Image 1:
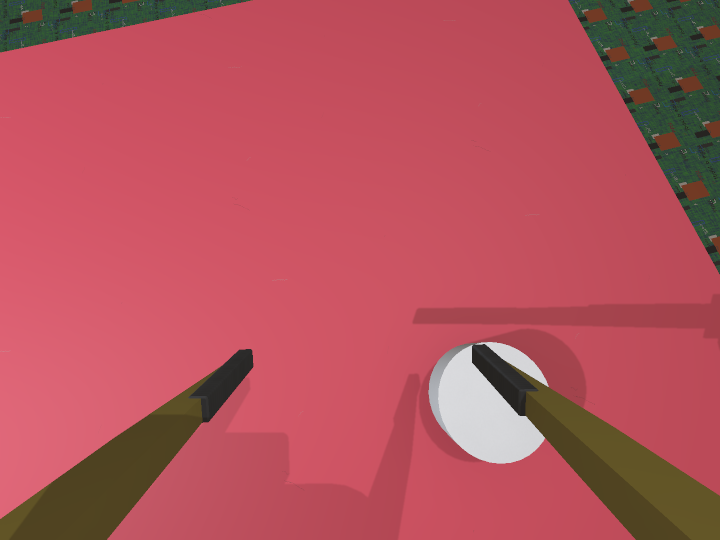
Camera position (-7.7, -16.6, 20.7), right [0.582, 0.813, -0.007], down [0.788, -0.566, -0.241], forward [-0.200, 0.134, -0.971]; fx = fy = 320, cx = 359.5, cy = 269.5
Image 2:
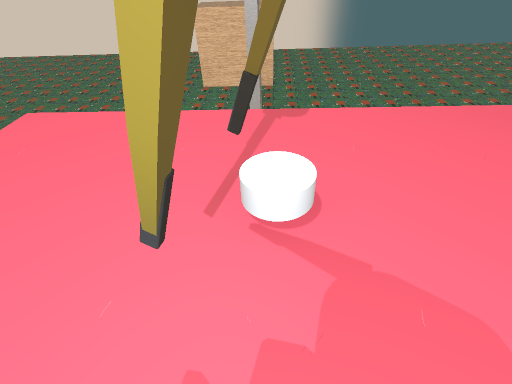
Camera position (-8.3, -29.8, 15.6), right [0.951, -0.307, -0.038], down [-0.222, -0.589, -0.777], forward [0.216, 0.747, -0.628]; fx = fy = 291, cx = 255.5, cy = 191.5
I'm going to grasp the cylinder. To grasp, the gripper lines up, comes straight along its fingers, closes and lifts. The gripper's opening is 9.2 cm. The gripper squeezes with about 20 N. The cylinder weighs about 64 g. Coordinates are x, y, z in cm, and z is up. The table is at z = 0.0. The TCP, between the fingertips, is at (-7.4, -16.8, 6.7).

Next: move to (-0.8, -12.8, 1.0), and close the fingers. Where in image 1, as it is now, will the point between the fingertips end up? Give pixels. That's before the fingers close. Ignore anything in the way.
(486, 409)

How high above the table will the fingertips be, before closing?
1.0 cm

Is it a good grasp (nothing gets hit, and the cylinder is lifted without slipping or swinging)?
Yes
